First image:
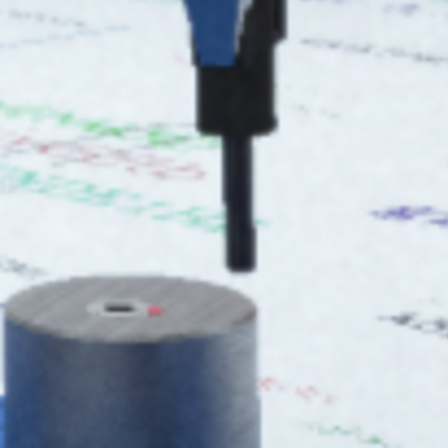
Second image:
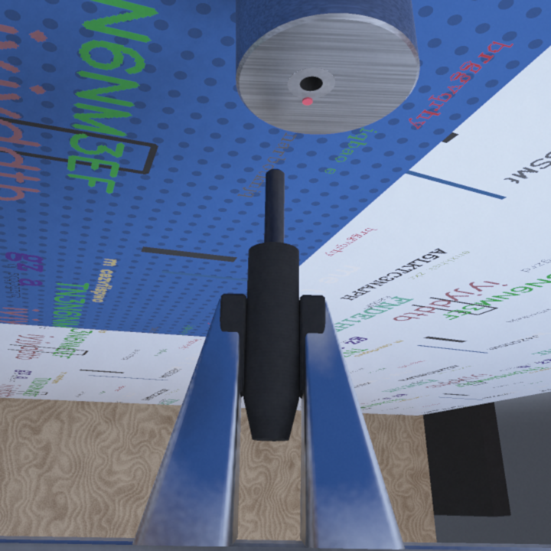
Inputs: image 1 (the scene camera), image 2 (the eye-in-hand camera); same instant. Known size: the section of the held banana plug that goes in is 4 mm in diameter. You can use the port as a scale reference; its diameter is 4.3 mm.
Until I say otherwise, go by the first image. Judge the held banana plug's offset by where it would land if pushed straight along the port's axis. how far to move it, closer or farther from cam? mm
farther, 12 mm
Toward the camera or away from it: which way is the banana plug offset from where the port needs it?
Toward
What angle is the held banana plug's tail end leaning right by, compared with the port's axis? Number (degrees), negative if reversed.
-1
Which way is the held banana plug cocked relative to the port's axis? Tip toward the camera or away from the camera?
away
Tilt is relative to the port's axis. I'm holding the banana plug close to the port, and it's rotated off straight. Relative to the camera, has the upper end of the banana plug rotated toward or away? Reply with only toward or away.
toward
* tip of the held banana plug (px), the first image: [240, 272]
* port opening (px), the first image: [119, 308]
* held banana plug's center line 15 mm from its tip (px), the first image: [237, 153]
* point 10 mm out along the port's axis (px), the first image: [118, 231]
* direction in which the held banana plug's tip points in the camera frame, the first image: [0.03, 1.00, 0.06]
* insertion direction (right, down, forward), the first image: [0.02, 1.00, 0.02]
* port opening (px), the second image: [311, 83]
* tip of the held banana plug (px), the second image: [275, 171]
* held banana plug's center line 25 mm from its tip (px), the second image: [273, 285]
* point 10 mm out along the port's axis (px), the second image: [313, 130]
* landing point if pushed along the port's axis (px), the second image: [274, 140]
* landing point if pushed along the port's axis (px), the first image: [241, 333]
